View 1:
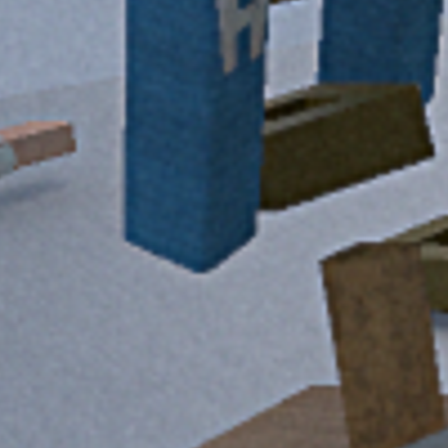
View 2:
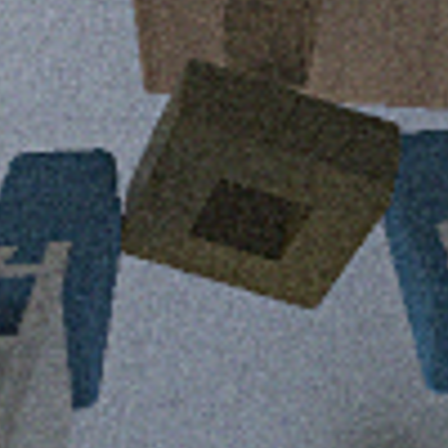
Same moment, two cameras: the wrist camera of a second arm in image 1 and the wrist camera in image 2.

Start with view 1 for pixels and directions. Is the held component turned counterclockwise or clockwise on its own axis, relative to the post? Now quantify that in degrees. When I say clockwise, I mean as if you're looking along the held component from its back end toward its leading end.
23 degrees clockwise
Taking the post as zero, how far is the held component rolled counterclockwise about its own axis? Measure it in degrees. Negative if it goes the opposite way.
-23
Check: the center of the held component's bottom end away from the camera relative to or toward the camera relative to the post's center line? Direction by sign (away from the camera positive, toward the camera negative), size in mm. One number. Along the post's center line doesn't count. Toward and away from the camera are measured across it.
3.3
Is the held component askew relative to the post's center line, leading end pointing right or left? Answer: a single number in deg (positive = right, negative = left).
6
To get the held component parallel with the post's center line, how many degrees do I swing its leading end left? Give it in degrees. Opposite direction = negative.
6
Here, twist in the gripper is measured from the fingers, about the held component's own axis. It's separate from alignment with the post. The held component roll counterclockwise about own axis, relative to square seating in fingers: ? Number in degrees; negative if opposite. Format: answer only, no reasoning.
-22
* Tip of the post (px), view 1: (369, 251)
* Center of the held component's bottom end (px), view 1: (308, 181)
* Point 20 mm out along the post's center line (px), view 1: (336, 37)
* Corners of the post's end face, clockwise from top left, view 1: (319, 260), (360, 240), (419, 242), (379, 262)
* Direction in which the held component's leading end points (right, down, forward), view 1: [0.20, 0.90, 0.38]
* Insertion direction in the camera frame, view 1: [0.10, 0.91, 0.40]
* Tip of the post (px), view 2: (265, 54)
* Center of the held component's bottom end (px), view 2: (258, 157)
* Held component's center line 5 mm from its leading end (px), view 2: (252, 202)
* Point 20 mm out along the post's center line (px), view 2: (229, 222)
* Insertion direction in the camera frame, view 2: [0.20, -0.67, 0.71]
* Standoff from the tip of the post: 6.7 mm
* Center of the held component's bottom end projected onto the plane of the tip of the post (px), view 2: (269, 105)
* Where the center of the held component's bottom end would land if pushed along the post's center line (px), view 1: (319, 250)
